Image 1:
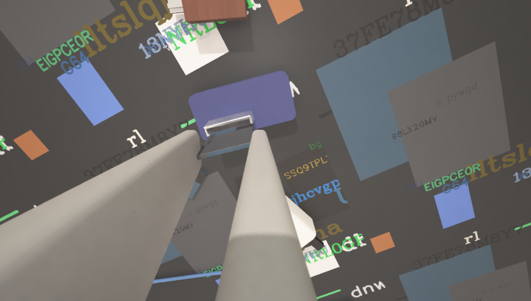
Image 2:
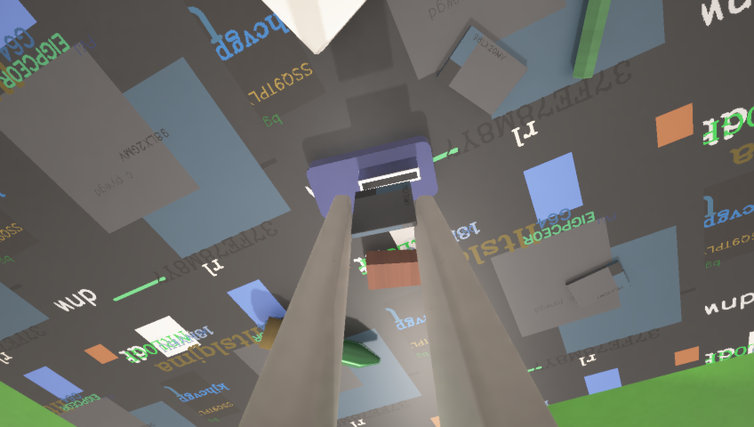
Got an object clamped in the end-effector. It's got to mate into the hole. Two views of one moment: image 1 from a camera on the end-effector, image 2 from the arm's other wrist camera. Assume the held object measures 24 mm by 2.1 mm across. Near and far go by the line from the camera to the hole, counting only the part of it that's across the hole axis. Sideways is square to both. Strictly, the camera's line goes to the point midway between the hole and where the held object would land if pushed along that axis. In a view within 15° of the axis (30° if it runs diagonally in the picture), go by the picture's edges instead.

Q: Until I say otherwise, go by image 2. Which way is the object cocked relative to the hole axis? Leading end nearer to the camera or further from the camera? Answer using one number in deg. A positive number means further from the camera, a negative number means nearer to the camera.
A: -1
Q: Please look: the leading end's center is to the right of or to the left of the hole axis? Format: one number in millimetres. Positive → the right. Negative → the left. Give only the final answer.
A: -3.1
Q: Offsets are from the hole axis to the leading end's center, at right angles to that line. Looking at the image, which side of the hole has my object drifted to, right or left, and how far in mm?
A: Left, 3.1 mm
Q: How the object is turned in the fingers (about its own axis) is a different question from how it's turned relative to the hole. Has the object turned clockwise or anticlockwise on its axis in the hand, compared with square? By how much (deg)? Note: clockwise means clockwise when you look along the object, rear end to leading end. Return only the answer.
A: 14° anticlockwise
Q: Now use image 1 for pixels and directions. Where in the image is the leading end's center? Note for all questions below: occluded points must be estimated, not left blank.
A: (232, 130)
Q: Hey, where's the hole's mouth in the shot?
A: (228, 126)
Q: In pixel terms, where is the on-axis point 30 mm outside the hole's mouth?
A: (219, 145)
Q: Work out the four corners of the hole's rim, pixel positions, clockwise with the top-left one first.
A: (206, 128), (249, 118), (250, 123), (208, 134)
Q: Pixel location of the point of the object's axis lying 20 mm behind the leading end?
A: (227, 142)
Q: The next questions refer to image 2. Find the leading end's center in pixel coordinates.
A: (382, 188)
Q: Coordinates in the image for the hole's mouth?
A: (389, 180)
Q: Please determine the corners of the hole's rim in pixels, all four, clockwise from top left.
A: (361, 183), (416, 171), (418, 178), (363, 190)
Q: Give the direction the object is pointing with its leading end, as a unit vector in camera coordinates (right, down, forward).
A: [0.00, -0.53, 0.85]
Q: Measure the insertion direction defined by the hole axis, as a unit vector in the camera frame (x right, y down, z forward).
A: [-0.01, -0.51, 0.86]
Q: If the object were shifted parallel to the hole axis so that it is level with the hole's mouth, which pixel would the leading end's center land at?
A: (382, 180)
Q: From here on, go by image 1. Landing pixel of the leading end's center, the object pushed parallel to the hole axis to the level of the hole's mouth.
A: (233, 126)
